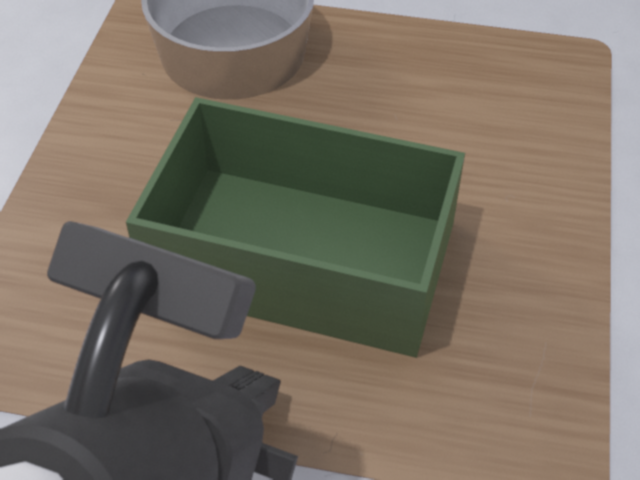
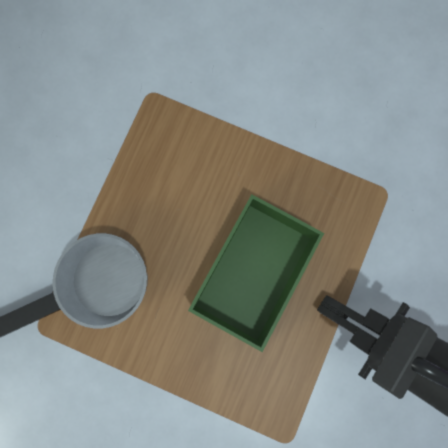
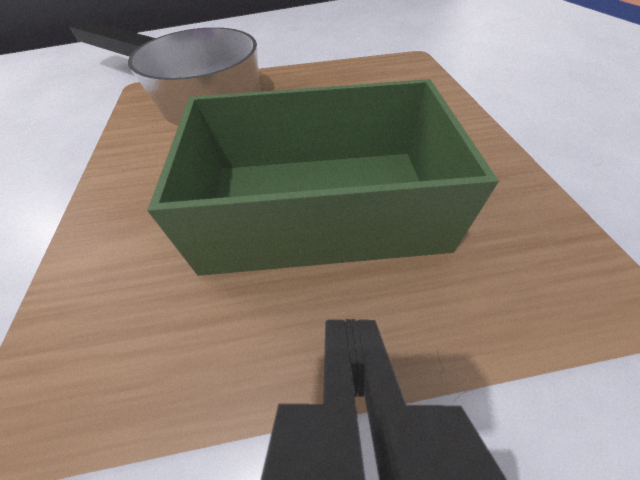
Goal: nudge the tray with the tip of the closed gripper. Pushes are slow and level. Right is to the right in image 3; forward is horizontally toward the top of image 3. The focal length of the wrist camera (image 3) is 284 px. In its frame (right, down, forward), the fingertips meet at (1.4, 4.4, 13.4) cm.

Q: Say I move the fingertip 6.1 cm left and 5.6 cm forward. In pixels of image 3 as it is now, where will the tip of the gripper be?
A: (241, 238)

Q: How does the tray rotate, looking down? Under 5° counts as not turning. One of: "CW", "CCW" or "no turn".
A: CW
